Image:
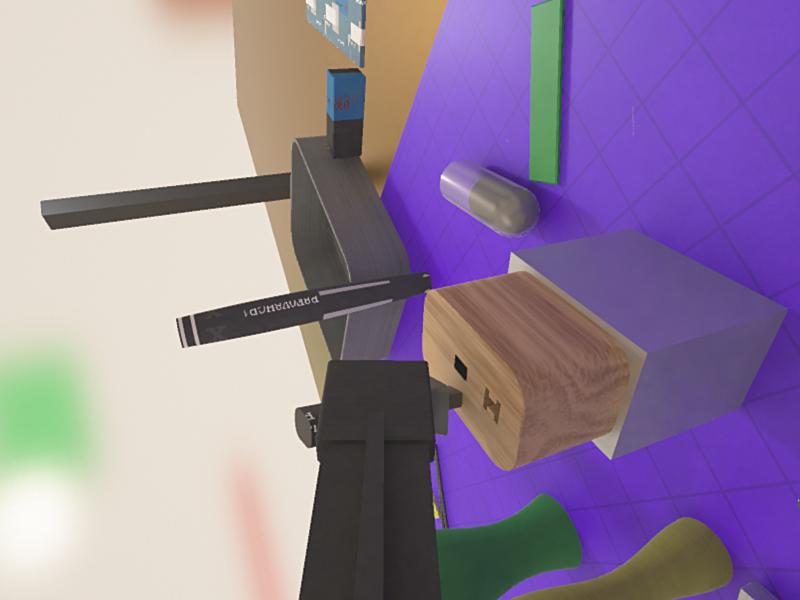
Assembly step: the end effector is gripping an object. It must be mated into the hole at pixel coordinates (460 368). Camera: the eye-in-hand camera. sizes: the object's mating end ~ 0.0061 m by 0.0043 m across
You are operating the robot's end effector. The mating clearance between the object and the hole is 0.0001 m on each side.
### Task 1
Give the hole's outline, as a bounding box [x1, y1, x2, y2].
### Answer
[454, 353, 467, 382]

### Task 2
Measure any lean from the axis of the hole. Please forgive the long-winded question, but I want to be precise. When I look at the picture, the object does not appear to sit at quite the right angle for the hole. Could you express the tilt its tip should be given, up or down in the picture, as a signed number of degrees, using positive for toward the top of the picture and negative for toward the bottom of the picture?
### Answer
+4.3°

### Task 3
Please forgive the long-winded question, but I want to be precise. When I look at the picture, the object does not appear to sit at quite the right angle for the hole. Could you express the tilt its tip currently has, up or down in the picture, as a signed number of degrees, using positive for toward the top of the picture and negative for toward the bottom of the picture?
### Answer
-4.3°

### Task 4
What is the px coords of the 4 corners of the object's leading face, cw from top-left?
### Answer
(449, 384), (463, 392), (462, 407), (448, 399)

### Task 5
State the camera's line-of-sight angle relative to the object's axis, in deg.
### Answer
56.0°

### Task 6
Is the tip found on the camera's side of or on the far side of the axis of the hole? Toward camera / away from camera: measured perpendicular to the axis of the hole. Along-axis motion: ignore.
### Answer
Far side

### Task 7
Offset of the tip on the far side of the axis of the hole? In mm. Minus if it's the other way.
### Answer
+6

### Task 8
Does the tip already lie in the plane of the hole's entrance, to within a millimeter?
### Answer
Yes

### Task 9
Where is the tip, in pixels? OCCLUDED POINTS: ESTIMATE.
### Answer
(455, 396)

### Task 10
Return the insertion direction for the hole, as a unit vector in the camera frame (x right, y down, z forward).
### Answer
[0.92, -0.20, 0.35]

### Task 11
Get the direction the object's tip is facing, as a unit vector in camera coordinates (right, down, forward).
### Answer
[0.87, -0.08, 0.49]

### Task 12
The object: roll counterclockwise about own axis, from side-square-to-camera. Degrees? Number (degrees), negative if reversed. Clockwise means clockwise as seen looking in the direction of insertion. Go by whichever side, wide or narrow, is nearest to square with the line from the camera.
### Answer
-25.4

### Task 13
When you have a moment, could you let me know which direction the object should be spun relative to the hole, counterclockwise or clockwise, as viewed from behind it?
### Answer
Clockwise

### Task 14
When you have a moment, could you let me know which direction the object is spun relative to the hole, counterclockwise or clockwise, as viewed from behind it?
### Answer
Counterclockwise

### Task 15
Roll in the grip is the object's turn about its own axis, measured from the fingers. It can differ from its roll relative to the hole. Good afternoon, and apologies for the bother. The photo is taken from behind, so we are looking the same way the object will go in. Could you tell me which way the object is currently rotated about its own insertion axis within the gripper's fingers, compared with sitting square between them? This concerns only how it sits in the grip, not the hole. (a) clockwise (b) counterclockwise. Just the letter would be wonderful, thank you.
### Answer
b

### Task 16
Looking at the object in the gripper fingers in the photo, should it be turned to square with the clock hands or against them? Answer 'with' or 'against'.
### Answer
with

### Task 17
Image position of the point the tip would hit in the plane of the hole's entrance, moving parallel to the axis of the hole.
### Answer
(458, 395)

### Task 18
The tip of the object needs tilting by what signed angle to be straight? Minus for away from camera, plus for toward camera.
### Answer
+10.4°

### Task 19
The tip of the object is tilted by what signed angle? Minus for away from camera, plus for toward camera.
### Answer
-10.4°

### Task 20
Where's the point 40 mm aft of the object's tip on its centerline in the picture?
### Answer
(312, 425)
